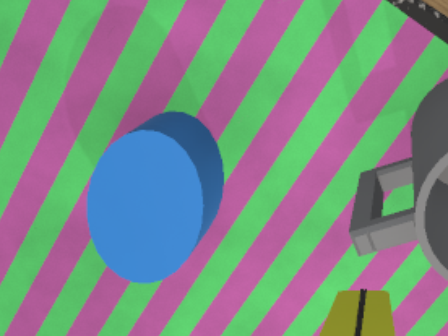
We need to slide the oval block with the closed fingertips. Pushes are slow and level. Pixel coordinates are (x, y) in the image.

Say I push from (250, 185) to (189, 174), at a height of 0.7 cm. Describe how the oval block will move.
It slides, and turns counterclockwise by about 15° (seen from above).

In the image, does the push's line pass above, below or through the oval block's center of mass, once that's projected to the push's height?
Above it

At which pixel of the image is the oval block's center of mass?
(159, 197)

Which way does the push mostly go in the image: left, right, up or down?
left
